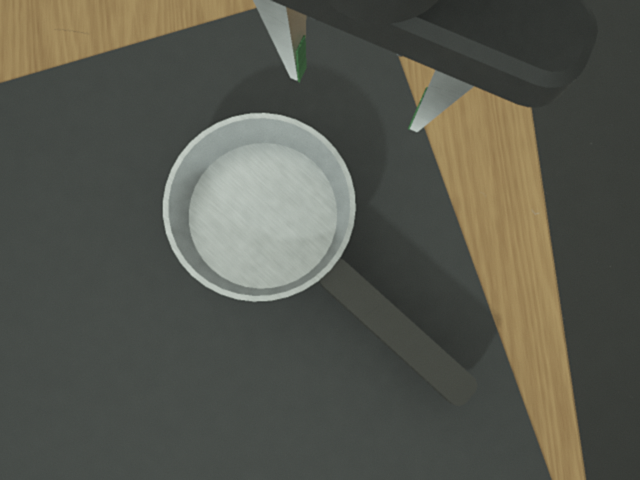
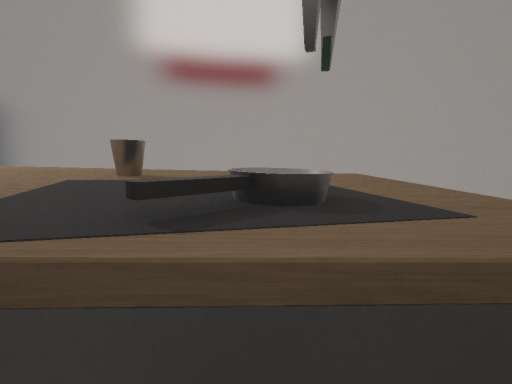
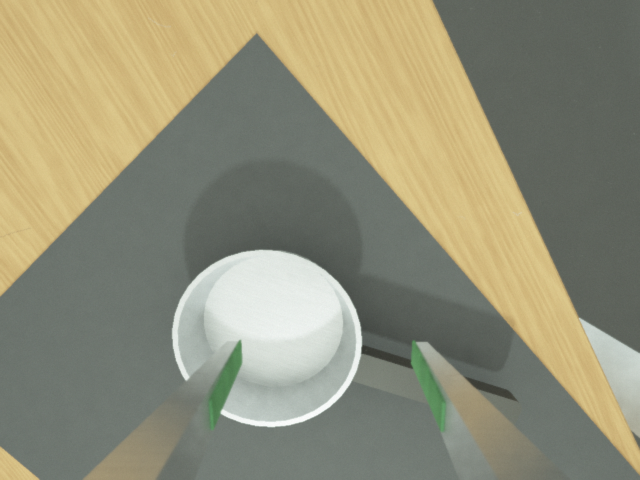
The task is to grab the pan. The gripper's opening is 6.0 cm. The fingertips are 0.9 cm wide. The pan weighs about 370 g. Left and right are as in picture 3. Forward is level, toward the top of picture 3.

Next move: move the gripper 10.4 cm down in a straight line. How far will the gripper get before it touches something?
All the way
